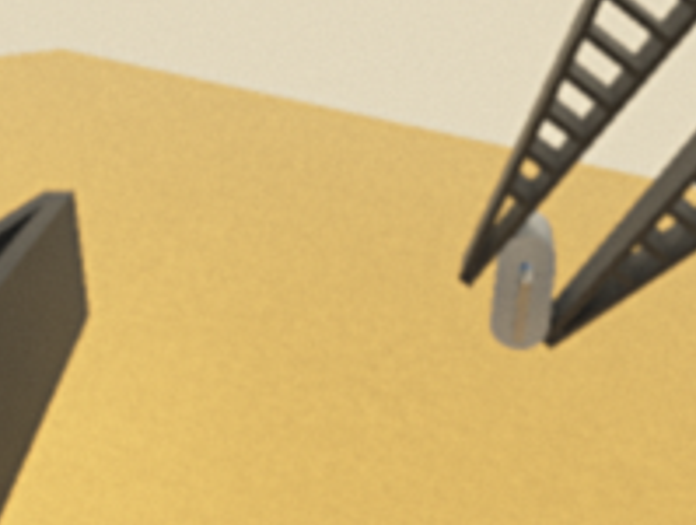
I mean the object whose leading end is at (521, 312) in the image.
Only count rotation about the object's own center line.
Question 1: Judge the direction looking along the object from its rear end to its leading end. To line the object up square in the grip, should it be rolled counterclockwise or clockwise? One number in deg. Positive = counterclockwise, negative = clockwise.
32
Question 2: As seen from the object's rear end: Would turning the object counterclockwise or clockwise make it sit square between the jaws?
Counterclockwise
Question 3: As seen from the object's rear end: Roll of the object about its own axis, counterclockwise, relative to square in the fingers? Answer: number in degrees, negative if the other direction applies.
-32
